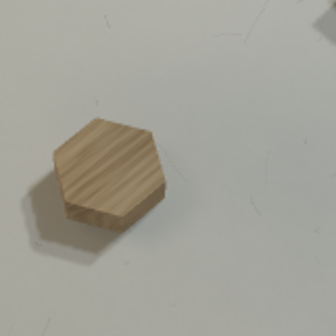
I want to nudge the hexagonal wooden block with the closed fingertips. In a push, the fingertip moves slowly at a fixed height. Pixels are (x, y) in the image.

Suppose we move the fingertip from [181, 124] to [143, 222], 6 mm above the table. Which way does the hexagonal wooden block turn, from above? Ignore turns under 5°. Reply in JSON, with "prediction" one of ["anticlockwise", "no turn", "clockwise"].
{"prediction": "clockwise"}
